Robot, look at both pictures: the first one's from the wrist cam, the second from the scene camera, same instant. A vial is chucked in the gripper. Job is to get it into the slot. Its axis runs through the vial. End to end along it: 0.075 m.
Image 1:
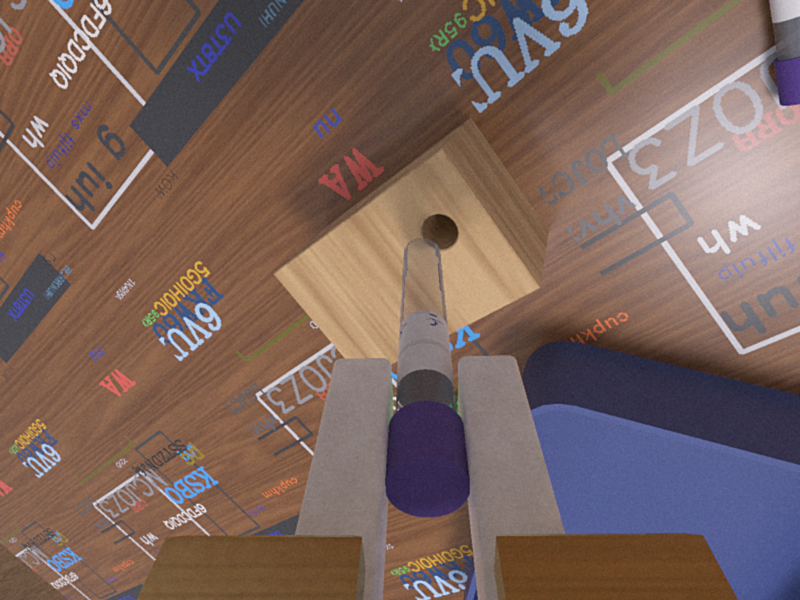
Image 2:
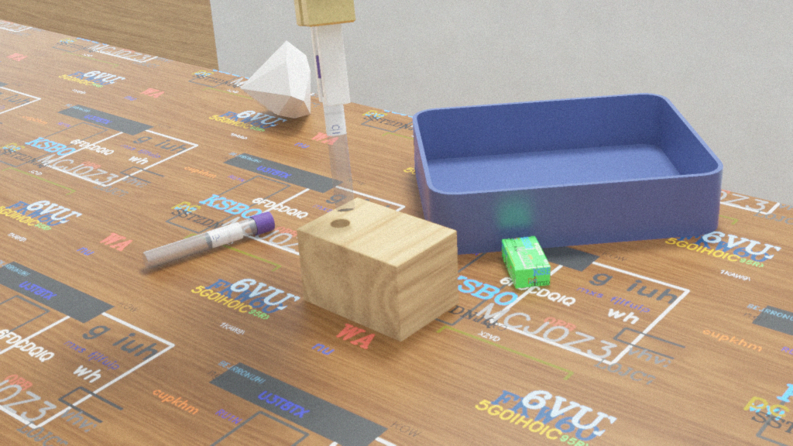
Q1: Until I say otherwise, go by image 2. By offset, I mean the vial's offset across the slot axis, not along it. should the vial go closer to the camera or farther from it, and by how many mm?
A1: farther from the camera, 2.3 mm
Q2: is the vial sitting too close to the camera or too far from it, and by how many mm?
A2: too close to the camera, 2.3 mm
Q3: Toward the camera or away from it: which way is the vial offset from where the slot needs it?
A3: Toward
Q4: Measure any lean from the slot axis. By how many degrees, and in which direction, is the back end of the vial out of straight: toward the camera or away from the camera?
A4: 15.1°, away from the camera
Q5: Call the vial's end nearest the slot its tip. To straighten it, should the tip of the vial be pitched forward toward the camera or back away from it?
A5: The tip should be pitched back away from the camera.
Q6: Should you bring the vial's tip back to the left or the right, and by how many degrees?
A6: The left, 2.0°
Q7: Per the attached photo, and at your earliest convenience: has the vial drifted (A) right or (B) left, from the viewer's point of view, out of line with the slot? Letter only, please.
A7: A
